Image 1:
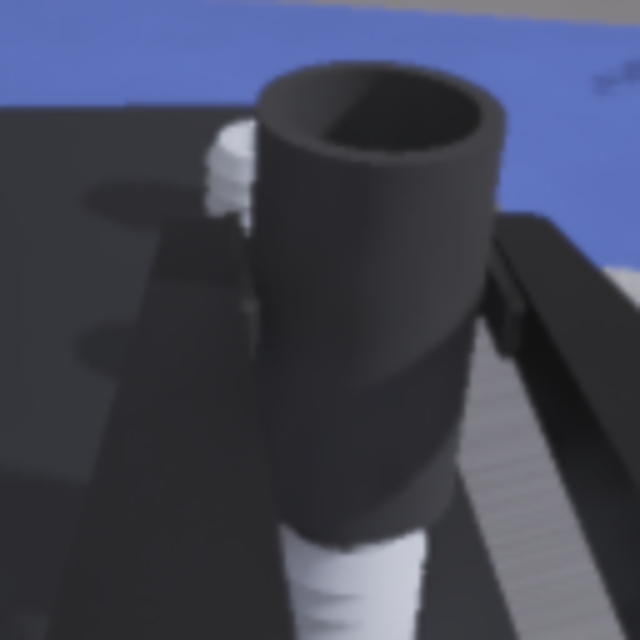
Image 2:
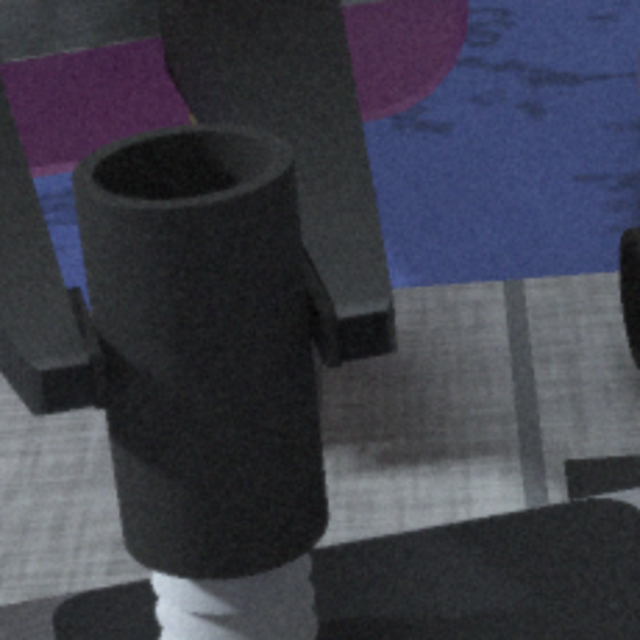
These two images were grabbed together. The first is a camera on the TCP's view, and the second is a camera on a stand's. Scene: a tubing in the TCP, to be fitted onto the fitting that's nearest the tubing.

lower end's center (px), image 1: (344, 471)
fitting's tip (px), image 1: (342, 507)
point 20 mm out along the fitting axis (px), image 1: (359, 330)
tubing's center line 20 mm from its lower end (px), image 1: (361, 292)
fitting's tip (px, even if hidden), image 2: (228, 542)
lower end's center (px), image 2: (226, 529)
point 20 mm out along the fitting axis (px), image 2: (205, 359)
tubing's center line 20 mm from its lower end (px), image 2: (203, 342)
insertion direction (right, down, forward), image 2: [0.11, 0.87, 0.49]
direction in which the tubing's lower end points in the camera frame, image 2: [0.11, 0.87, 0.49]
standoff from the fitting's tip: 2.7 mm
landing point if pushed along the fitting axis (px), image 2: (229, 552)
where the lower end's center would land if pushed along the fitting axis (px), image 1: (342, 493)
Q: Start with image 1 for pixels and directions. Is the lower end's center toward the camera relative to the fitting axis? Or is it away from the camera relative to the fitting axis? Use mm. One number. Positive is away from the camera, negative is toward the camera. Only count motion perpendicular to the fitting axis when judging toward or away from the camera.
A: 2.0
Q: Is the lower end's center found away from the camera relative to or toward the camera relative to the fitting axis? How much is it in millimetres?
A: away, 2.0 mm
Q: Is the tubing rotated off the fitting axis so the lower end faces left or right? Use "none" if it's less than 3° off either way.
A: none
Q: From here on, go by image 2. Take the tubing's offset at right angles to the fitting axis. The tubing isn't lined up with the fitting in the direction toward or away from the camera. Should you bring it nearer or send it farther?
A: Farther
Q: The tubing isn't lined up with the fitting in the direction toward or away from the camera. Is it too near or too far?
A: Too near
